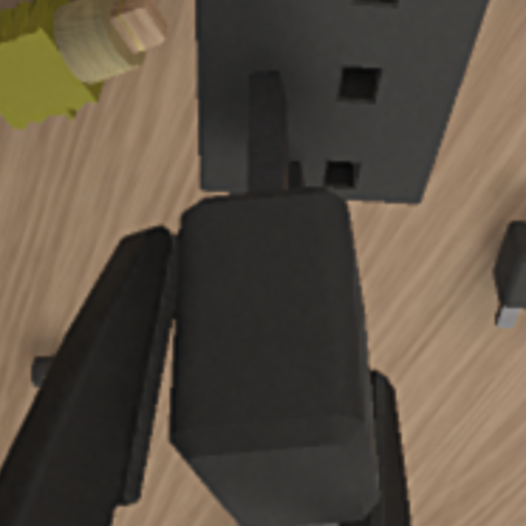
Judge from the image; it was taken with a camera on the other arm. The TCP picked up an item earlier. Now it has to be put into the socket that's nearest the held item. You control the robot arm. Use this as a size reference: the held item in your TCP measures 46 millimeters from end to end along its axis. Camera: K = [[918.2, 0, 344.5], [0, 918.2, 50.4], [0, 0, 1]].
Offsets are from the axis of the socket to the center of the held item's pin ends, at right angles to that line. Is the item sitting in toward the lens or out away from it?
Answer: in

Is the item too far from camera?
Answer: No

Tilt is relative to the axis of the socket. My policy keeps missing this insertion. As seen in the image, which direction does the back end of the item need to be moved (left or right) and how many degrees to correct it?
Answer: Left, 4 degrees

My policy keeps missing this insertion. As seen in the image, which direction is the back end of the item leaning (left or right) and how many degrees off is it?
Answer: Right, 4 degrees

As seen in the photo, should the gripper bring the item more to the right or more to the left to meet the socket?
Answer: It should bring it more to the right.

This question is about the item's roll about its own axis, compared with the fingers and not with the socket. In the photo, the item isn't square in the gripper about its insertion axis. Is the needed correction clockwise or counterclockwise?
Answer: Counterclockwise

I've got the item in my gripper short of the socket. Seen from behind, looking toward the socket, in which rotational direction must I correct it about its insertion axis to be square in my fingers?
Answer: Counter-clockwise

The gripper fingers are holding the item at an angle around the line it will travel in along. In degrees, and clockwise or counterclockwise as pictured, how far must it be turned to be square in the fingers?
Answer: 28 degrees, counterclockwise

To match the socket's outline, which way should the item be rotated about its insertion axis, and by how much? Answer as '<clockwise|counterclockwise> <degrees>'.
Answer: clockwise 11

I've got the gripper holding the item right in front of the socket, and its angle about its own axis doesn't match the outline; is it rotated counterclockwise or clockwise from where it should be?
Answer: It's rotated 11° counterclockwise from where it should be.
